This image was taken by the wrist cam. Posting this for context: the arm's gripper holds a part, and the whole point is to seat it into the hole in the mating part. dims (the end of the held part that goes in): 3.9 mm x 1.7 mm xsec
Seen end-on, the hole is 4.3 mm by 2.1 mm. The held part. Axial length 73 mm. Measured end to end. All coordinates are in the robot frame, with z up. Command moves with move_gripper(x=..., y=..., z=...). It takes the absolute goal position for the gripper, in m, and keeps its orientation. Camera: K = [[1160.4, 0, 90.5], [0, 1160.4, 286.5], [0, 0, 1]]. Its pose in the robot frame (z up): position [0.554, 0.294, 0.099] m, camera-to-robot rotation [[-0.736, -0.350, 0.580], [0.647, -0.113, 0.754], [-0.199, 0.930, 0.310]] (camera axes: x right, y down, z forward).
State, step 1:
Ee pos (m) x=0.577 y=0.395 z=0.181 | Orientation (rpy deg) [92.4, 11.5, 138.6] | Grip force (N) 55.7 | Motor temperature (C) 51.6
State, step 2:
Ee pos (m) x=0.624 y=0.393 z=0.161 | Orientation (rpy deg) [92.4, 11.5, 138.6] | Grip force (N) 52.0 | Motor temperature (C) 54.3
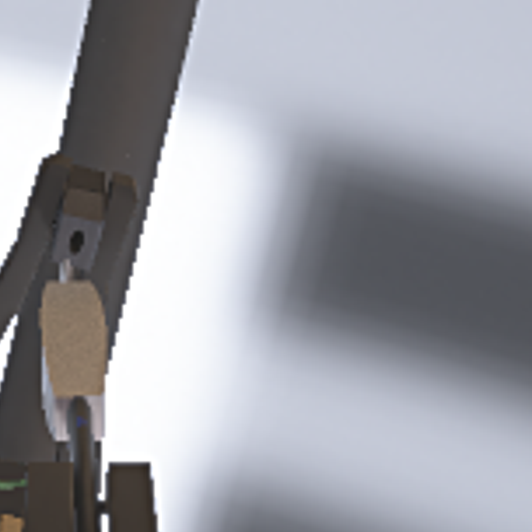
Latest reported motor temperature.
54.3 C

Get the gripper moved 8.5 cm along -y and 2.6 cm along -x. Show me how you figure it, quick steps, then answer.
Now at x=0.624 y=0.393 z=0.161
Move by x=-0.026 y=-0.085 z=0.000
x: 0.624 - 0.026 = 0.598
y: 0.393 - 0.085 = 0.308
z: 0.161 + 0.000 = 0.161
=> move_gripper(x=0.598, y=0.308, z=0.161)

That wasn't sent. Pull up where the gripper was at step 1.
x=0.577 y=0.395 z=0.181
